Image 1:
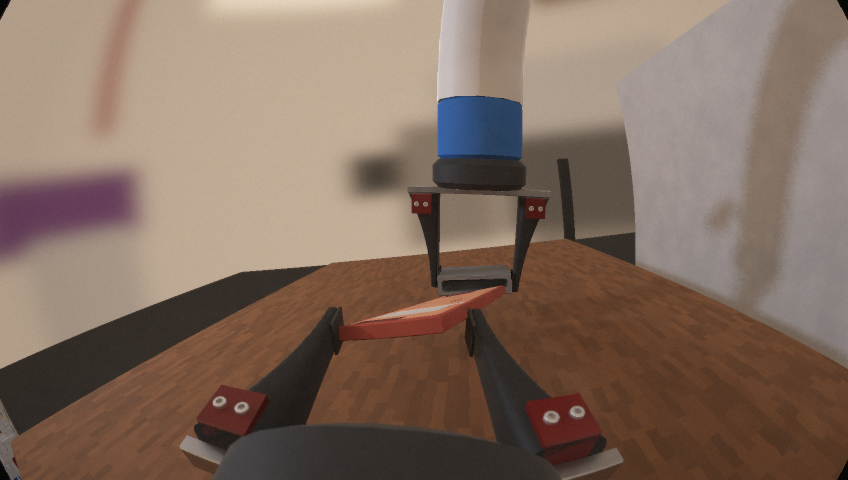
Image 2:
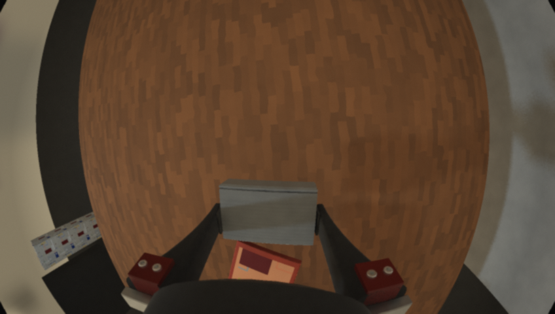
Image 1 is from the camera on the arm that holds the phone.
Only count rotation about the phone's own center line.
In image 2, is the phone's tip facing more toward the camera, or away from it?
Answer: toward
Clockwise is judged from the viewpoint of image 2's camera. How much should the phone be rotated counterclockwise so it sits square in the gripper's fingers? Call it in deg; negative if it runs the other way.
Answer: 12.1
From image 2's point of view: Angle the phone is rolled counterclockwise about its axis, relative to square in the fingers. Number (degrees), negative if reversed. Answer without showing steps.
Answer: -12.1
